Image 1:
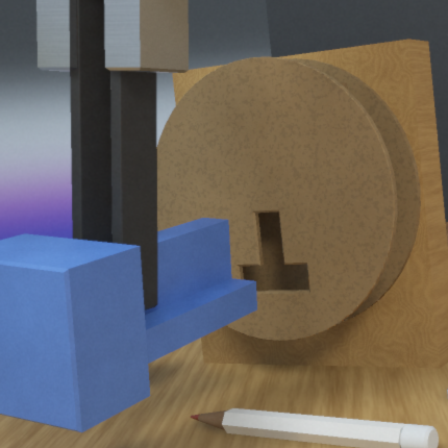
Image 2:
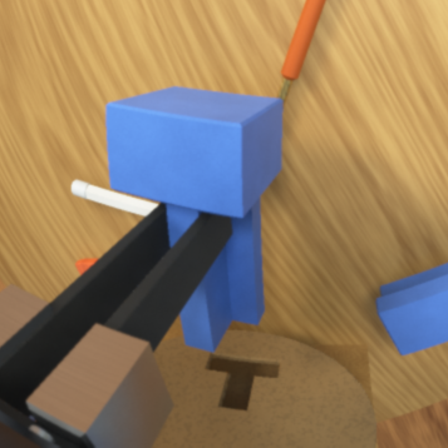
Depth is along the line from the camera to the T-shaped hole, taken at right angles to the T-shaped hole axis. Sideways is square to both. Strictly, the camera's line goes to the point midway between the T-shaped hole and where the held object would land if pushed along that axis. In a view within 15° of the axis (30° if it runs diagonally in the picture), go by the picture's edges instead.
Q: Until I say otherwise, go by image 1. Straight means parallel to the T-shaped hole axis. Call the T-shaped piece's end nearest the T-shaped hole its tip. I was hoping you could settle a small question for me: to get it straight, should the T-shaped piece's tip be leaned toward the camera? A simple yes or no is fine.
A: No
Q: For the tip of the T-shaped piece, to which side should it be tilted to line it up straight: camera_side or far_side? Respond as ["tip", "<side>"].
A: ["tip", "far_side"]
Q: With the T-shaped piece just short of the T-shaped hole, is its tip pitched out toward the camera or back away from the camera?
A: Out toward the camera
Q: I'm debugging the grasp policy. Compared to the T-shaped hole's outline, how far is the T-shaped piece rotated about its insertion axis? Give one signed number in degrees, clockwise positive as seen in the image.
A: 6.5°
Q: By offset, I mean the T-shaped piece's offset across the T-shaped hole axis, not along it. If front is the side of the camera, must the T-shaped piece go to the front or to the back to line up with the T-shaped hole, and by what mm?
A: To the back, 6 mm.
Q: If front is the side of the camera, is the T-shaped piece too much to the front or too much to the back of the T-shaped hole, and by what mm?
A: Too much to the front, 6 mm.
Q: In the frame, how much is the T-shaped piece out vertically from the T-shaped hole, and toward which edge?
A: 2 mm, toward the top edge
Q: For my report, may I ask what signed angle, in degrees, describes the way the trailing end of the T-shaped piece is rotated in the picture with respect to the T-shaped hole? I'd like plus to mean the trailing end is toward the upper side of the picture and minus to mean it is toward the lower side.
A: -3.3°
